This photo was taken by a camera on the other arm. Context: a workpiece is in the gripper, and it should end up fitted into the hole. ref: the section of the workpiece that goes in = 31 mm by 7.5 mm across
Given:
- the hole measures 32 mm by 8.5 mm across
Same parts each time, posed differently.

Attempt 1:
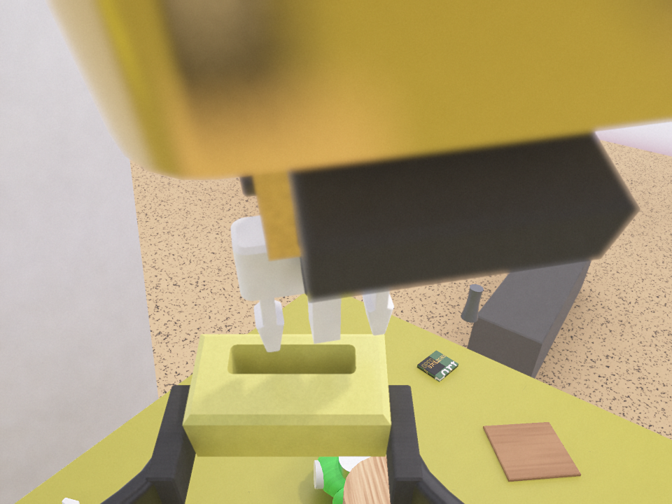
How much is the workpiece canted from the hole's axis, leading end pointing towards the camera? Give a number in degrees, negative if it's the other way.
3.8
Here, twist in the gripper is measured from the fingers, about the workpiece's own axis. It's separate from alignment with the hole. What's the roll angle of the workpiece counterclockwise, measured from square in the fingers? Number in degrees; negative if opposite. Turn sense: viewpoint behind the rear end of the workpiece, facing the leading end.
0.9
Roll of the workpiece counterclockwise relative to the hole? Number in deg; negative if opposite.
11.0
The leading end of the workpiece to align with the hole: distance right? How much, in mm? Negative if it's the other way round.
-8.3
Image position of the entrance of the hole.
(292,358)
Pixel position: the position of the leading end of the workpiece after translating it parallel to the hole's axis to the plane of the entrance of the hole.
(325,357)
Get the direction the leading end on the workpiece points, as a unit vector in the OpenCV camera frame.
[0.00, 0.72, 0.69]

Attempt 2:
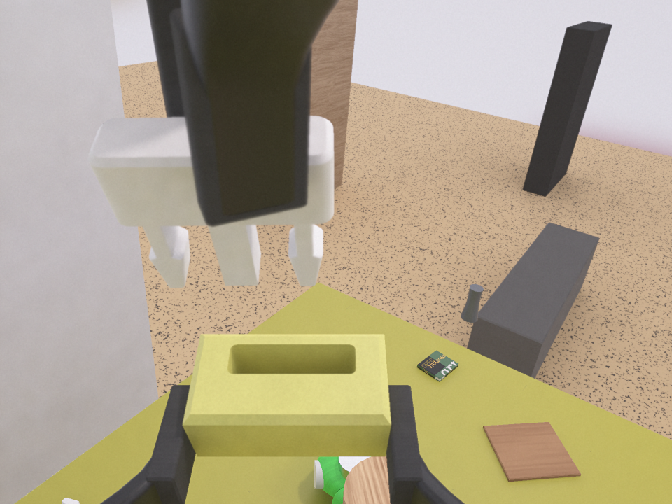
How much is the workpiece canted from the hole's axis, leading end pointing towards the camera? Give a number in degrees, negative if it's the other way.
-4.6
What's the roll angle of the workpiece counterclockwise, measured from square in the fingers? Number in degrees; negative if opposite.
-22.3
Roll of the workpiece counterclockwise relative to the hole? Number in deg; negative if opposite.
0.8
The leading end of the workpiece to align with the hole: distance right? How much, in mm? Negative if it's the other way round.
7.5
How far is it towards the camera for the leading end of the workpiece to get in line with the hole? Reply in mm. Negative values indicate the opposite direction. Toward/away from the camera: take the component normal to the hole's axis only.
-2.4
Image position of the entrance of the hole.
(292,358)
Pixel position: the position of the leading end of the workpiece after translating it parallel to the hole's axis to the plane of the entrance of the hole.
(263,372)
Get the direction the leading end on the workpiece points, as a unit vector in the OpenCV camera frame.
[0.00, 0.61, 0.79]

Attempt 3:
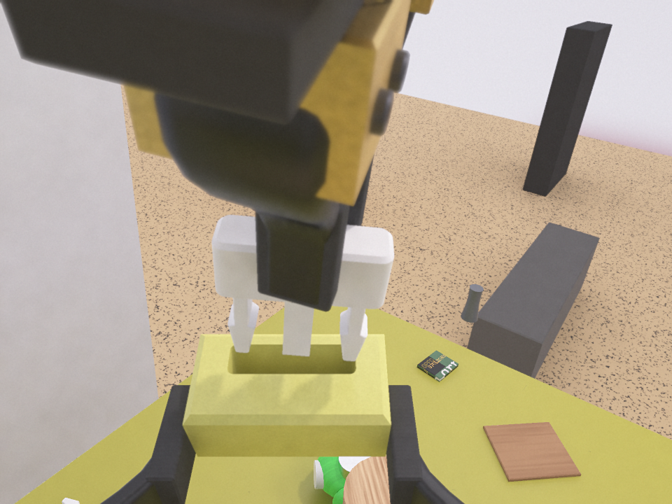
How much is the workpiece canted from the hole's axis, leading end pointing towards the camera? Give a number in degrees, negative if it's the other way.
5.0
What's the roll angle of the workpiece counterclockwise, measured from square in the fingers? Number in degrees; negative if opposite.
14.0
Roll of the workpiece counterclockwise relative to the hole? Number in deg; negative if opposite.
-1.8
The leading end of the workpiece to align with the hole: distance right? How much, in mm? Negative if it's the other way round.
-1.5
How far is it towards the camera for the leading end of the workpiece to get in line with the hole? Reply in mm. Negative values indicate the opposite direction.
-2.2
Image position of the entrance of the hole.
(292,358)
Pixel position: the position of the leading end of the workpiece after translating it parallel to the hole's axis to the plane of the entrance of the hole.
(299,365)
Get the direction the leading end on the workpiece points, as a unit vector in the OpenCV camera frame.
[-0.09, 0.74, 0.66]

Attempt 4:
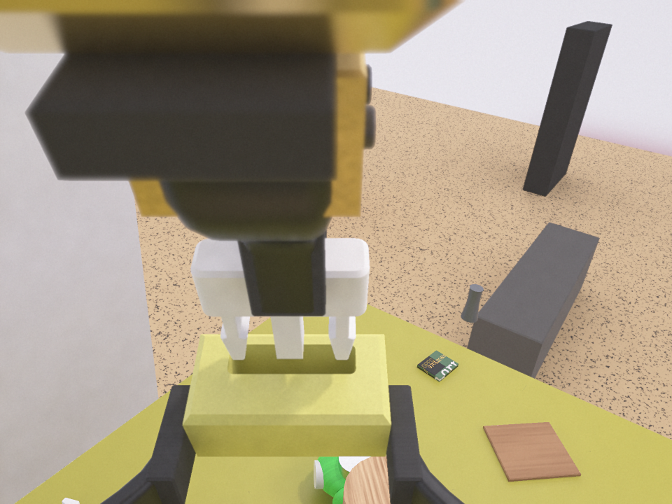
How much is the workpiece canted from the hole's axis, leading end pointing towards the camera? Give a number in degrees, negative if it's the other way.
0.0
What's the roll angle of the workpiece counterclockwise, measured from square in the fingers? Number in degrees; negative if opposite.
0.0
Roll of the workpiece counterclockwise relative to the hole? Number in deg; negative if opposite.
0.0
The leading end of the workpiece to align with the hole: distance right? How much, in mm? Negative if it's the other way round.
0.0
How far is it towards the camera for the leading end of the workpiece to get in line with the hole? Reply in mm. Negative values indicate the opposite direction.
0.0
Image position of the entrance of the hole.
(292,358)
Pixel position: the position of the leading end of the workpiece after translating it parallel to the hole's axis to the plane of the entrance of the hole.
(292,358)
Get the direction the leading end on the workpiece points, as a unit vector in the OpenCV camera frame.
[0.00, 0.67, 0.74]

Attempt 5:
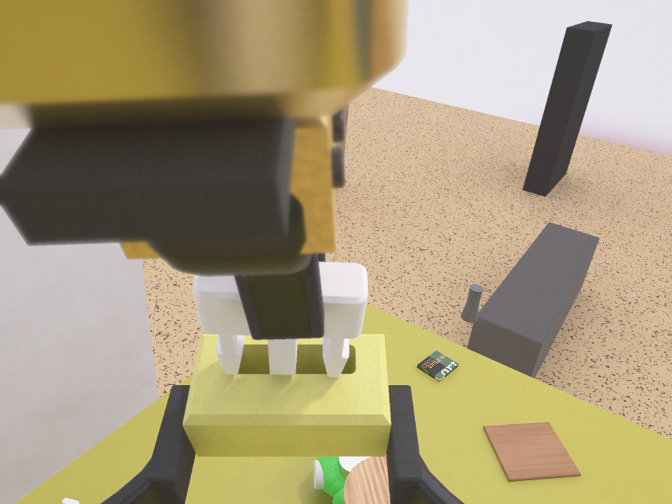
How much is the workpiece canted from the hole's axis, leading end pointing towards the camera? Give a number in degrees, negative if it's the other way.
-1.2
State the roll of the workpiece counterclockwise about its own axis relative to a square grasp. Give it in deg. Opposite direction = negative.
0.1
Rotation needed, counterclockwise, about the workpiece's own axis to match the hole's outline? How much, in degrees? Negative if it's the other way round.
0.0
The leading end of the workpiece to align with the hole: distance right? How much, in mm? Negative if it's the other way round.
2.2
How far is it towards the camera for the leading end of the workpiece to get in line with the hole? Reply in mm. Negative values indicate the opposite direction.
-1.3
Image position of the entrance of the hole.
(292,358)
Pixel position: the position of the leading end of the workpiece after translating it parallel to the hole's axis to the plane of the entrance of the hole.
(284,364)
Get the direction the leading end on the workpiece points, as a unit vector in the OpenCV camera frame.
[-0.06, 0.66, 0.75]
